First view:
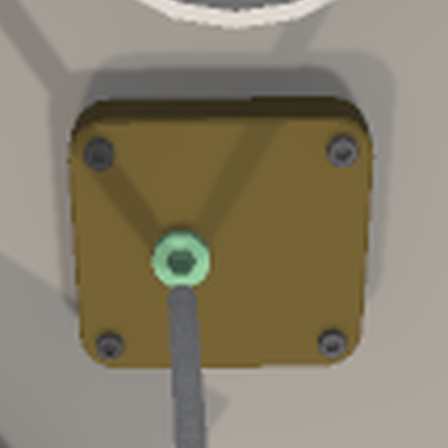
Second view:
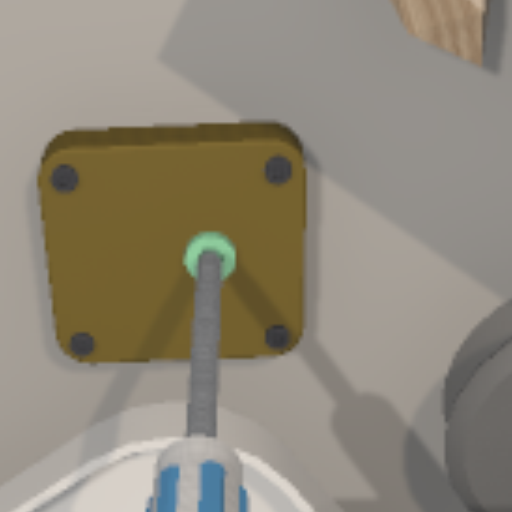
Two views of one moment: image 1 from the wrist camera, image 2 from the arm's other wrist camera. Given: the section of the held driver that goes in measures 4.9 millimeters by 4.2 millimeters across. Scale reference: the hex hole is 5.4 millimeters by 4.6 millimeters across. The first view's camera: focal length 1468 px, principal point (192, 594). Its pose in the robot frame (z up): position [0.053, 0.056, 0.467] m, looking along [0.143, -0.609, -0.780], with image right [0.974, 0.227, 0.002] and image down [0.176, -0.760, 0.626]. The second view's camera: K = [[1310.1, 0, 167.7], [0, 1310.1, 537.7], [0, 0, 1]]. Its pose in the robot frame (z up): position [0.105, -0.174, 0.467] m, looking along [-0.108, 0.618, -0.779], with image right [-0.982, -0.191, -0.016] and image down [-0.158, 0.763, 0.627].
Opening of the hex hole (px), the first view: (181, 262)
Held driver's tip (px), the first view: (181, 294)
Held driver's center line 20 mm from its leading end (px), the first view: (185, 352)
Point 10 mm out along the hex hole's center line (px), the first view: (180, 288)
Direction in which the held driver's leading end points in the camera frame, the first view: [-0.03, -0.62, 0.78]
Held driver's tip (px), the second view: (209, 261)
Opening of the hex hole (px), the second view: (210, 260)
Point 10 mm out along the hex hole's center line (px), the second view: (210, 284)
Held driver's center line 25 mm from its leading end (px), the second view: (206, 326)
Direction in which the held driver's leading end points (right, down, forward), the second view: [0.05, -0.63, 0.78]
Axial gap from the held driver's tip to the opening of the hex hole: 7 mm
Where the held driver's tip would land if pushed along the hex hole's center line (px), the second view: (209, 246)
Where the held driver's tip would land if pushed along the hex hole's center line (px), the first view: (182, 277)
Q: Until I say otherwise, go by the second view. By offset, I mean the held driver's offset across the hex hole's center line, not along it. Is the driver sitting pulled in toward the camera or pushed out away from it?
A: Pulled in toward the camera, 3 mm.
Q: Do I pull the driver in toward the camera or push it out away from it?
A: Push it out away from the camera, 3 mm.
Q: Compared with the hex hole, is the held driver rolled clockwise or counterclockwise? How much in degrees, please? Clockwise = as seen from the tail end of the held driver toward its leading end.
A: Hard to tell from this view: probably between 8° clockwise and 31° counterclockwise. I'd look again from closer, or from another side.
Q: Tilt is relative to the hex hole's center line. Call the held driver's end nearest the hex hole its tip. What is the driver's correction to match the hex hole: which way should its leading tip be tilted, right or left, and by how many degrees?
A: Left, 2 degrees
